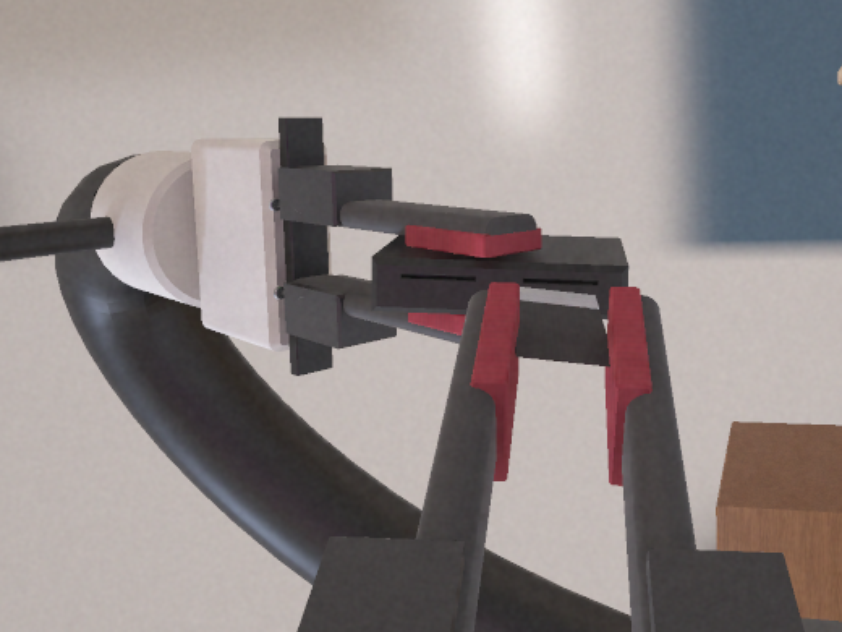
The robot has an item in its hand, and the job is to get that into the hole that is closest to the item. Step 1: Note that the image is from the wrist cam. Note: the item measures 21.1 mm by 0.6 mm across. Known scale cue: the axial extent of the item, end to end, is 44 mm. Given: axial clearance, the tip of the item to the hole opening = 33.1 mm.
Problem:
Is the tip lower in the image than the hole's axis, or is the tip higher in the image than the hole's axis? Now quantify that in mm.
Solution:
4.6 mm higher
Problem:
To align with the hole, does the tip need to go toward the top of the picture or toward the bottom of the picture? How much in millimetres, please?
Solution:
4.6 mm down
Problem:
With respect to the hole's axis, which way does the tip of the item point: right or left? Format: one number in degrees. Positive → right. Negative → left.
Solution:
-5
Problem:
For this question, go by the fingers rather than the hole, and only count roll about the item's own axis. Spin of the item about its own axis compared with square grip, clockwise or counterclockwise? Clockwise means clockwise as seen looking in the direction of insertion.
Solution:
Clockwise
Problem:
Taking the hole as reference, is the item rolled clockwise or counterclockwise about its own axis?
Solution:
Clockwise
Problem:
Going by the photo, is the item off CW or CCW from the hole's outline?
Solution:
It's off 6° CW.
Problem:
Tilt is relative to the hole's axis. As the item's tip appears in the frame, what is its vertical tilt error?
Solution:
Tip tilted up
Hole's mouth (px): (560, 282)
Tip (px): (554, 291)
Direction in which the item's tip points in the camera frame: [-0.06, -0.28, 0.96]
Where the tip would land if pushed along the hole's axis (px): (557, 266)
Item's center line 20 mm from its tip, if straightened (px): (551, 310)
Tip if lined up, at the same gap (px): (558, 309)
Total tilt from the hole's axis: 8°
